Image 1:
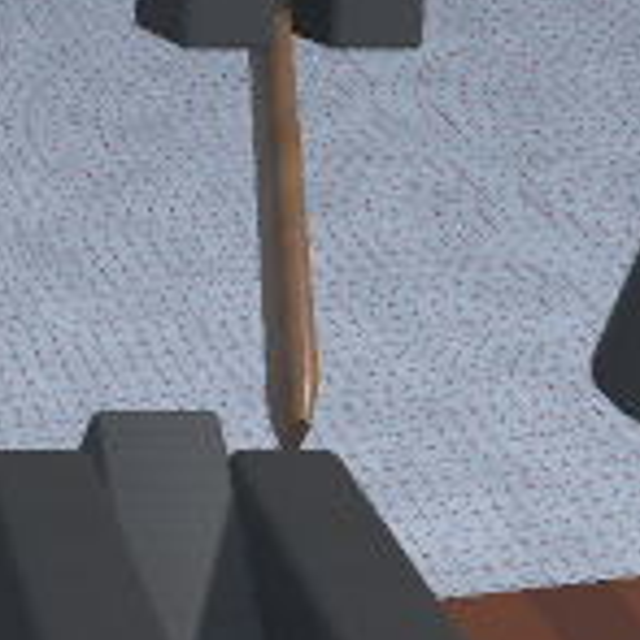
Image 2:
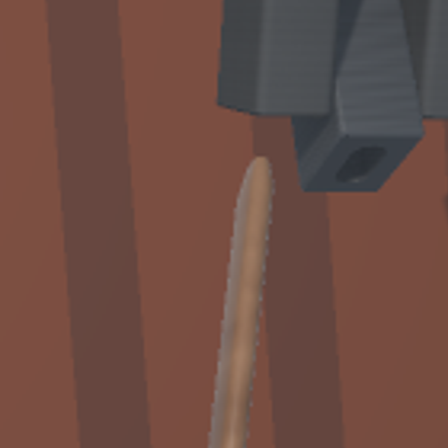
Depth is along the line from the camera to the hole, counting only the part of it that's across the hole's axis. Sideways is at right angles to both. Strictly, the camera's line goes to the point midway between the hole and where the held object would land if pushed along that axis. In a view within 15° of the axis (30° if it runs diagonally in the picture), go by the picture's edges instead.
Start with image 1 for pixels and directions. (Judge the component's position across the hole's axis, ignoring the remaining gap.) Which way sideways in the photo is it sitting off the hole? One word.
right
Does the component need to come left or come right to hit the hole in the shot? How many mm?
Left, 13 mm
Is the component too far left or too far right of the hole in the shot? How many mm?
Right, 13 mm
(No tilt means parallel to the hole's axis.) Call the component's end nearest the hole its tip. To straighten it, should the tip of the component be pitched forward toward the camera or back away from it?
The tip should be pitched back away from the camera.
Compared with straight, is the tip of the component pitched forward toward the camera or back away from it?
The tip is pitched forward toward the camera.
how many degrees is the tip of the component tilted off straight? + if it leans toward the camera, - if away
+8.7°
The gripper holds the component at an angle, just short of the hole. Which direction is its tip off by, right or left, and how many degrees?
Left, 7.9 degrees
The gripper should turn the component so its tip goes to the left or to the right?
So the tip goes to the right.
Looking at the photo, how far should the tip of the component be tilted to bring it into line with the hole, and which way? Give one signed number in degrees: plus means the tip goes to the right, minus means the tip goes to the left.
7.9°
